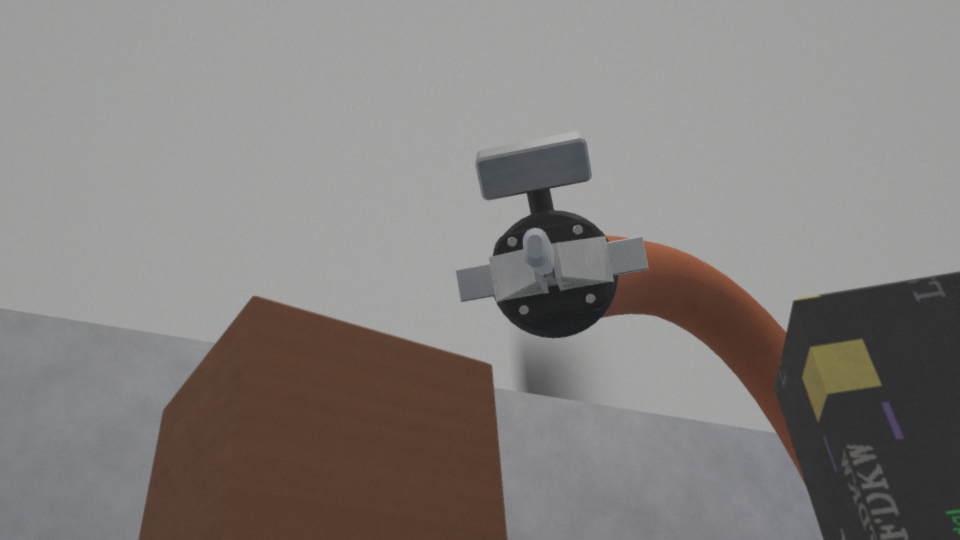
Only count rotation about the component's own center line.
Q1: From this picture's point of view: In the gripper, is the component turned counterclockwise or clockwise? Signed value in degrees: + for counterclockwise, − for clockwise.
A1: -7
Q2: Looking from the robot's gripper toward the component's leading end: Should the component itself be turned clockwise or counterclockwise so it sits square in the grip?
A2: Clockwise
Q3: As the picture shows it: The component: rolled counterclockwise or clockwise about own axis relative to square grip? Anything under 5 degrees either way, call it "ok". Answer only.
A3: Clockwise
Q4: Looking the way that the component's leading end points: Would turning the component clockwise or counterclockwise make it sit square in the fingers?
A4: Clockwise
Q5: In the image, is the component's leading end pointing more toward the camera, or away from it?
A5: Toward
